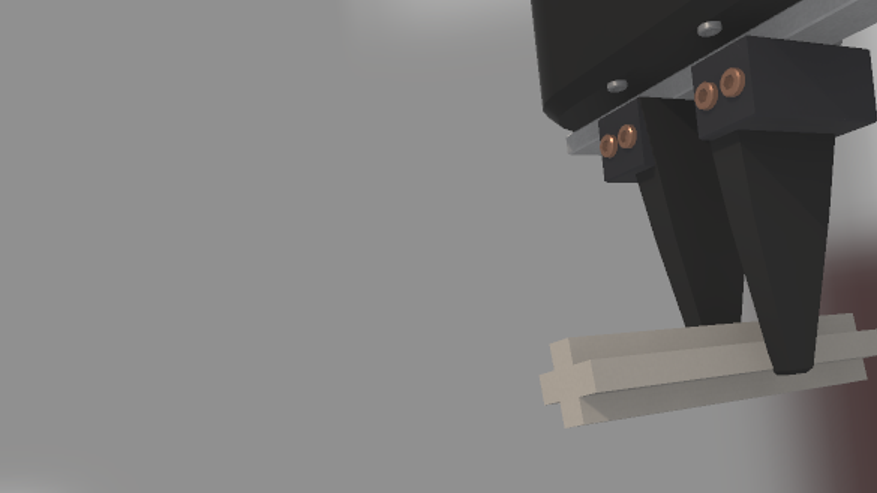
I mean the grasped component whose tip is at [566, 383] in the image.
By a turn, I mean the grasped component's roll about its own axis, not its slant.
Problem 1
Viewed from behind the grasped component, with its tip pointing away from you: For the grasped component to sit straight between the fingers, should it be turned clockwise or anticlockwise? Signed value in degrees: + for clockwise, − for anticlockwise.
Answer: -7

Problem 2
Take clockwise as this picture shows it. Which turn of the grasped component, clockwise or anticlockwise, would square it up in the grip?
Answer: Clockwise

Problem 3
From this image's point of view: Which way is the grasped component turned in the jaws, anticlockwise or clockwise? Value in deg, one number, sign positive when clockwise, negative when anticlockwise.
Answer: -7

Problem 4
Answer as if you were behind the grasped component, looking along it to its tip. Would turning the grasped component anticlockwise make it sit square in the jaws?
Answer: Yes
